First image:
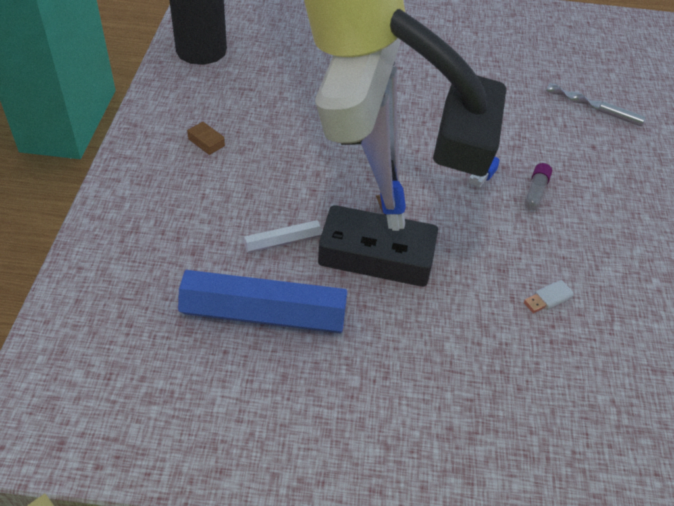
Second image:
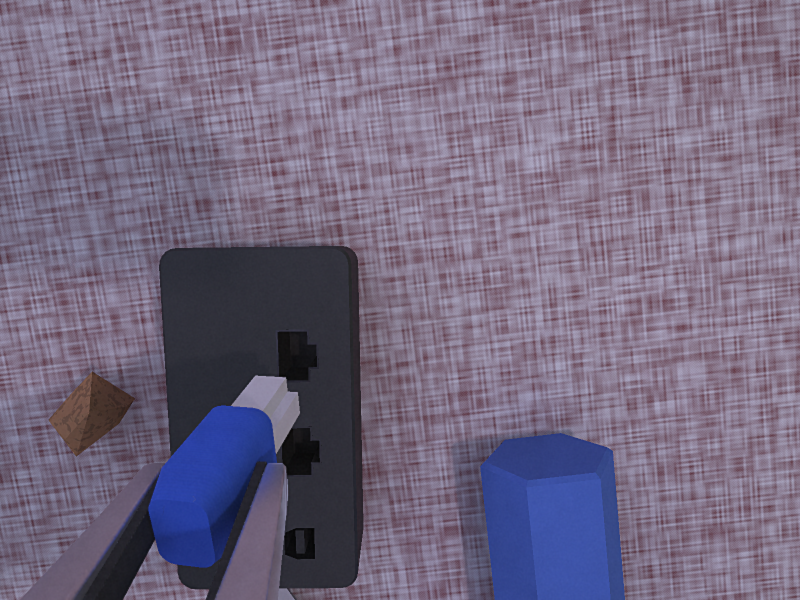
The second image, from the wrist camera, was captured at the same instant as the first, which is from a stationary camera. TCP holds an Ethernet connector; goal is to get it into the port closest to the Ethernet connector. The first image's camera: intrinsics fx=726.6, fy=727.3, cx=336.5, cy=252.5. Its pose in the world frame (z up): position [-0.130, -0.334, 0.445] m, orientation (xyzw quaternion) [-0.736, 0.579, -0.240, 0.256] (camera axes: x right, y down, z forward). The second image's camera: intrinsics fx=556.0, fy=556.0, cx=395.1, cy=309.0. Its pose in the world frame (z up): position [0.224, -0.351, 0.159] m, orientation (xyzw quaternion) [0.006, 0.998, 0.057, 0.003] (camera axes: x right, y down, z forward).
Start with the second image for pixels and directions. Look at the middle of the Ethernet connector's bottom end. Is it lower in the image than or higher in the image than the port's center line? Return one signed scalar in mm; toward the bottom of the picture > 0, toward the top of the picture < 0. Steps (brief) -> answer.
Leading end at x=274, y=400, port at x=293, y=356
Gap along the axis ≈ 22.6 mm
Pushed straight in, it lands at x=294, y=375
Its miss has a component of 19.2 px toward the bottom of the picture
Scale that way ≈ 3.95 px/mm
Offset = 19.2 / 3.95 = 4.9 mm
Answer: 4.9
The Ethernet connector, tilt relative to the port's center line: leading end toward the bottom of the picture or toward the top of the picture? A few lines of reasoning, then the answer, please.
Leading end at x=274, y=400
30 mm back along its center line: x=206, y=498
If it were straight, that would be at x=231, y=453
The difference has a component of 48.8 px toward the bottom of the picture
At about 6.1 px/mm, that's 48.8 / 6.1 = 8.0 mm
Its rear end leans asin(8.0 / 30) = 15° that way, so its leading end points toward the top of the picture
Answer: up
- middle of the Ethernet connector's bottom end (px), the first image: x=397, y=226
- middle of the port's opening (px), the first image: x=399, y=247
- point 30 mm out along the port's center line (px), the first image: x=404, y=220
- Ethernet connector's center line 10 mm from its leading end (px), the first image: x=395, y=215
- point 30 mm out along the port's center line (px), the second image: x=264, y=386
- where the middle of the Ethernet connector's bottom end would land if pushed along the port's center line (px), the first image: x=393, y=246
